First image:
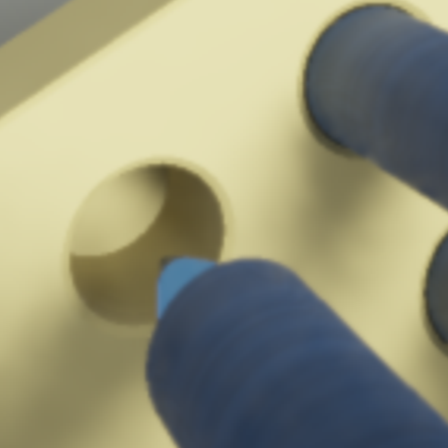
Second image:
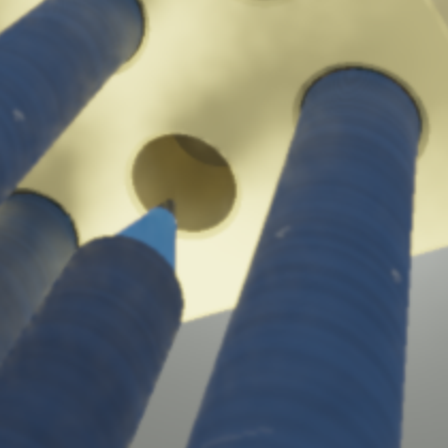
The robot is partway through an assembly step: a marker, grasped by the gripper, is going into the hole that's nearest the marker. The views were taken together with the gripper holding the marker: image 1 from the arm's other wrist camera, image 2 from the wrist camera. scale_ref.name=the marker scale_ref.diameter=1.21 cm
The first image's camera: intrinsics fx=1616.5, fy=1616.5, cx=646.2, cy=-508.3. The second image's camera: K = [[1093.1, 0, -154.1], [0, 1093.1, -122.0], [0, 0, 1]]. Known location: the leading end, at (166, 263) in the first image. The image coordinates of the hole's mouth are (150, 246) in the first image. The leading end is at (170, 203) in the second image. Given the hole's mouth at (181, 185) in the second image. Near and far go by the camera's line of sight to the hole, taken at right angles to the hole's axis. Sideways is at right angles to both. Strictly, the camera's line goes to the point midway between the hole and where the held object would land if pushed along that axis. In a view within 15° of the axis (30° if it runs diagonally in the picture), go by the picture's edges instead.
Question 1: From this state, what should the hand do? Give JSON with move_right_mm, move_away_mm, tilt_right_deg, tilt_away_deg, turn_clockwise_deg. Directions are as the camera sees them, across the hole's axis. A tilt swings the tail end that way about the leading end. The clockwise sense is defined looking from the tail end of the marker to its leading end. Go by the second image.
{"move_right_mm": 0.1, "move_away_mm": -0.1, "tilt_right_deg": 0, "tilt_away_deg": 0, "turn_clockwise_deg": 0}
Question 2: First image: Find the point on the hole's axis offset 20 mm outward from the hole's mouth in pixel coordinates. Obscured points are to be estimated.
(207, 317)
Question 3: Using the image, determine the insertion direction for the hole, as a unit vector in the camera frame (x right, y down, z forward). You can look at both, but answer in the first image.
[-0.47, 0.14, 0.87]
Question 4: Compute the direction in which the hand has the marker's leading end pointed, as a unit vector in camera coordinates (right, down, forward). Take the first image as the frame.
[-0.47, 0.14, 0.87]
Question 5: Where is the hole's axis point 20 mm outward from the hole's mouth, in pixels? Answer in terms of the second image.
(143, 257)
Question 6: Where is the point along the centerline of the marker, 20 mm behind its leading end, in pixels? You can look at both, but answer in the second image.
(129, 281)
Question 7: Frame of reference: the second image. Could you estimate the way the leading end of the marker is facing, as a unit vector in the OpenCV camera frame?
[0.47, -0.14, 0.87]
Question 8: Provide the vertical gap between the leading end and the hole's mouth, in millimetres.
5.6 mm
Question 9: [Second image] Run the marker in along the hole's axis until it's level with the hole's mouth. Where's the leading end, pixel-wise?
(180, 185)
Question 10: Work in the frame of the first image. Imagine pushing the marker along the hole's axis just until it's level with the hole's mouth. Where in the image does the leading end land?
(152, 245)
